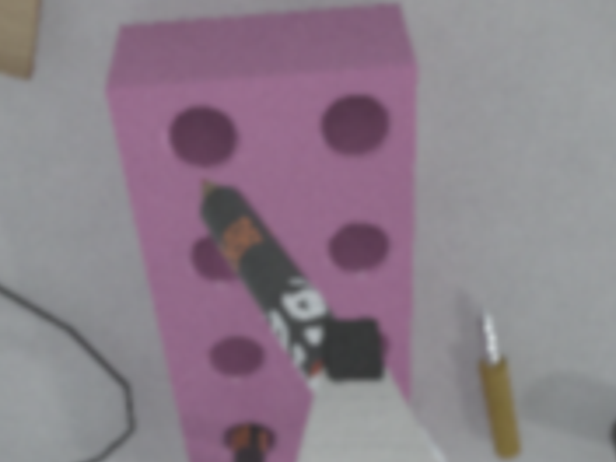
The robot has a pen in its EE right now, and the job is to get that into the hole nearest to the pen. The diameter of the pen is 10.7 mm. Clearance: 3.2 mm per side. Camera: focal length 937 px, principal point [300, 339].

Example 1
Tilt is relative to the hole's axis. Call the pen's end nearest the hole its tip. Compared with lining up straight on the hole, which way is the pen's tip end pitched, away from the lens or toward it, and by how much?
Away from the lens, 8°

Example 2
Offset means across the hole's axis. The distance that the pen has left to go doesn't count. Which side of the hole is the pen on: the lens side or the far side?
the lens side

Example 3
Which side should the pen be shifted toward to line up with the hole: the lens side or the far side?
the far side

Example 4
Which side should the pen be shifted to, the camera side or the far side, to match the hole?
The far side, 3.8 mm.

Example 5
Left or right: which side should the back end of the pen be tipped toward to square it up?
Left

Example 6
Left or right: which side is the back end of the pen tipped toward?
Right
